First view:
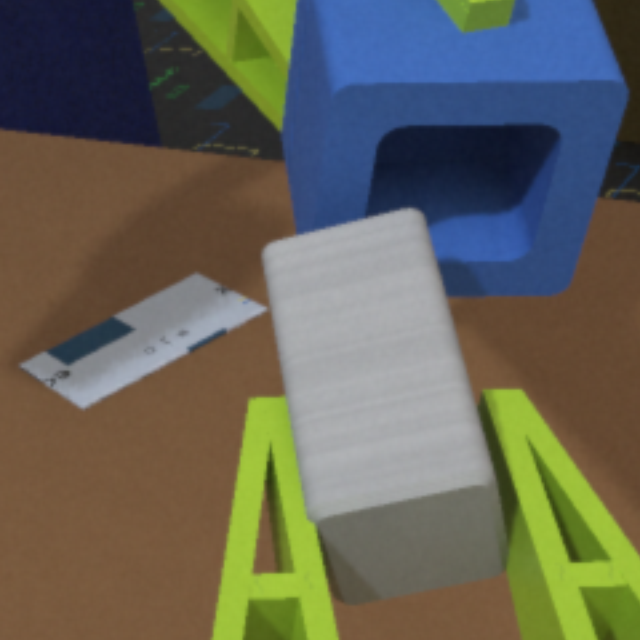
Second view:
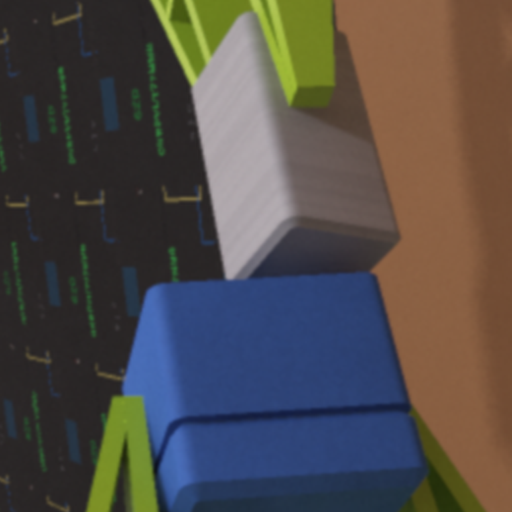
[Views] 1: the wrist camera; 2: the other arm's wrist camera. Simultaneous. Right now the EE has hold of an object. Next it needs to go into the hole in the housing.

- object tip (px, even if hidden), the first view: [352, 274]
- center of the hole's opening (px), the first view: [457, 196]
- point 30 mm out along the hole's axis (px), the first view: [524, 450]
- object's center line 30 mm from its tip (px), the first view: [410, 539]
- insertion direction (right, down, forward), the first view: [-0.01, -0.74, 0.67]
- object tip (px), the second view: [313, 269]
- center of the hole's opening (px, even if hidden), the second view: [242, 337]
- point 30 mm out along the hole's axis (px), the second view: [200, 130]
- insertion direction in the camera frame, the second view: [0.09, 0.88, -0.46]
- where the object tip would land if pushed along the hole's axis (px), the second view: [319, 292]
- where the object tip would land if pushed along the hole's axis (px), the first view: [347, 252]
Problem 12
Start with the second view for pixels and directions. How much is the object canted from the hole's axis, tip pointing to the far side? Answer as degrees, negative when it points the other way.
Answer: -2.0
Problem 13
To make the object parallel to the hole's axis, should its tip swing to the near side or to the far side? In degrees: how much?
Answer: far side, 2.0°
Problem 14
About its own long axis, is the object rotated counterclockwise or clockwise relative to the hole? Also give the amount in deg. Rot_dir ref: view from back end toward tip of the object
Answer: counterclockwise, 17.0°
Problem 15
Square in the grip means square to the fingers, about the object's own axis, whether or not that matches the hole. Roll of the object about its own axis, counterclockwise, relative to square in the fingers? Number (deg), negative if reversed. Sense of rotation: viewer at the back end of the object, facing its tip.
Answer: 17.0
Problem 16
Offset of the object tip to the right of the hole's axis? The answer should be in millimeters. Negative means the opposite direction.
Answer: 9
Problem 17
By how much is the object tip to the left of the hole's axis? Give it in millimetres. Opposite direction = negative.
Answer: -9
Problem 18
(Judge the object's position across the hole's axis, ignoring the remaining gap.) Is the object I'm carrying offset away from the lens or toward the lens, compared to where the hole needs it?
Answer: It's offset toward the lens.
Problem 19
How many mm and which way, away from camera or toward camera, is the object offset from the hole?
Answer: 6 mm toward the camera.
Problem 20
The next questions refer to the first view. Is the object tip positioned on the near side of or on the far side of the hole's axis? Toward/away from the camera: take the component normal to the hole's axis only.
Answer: far side
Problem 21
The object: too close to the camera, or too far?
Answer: Too far
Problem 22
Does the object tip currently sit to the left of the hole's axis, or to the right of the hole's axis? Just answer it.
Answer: left
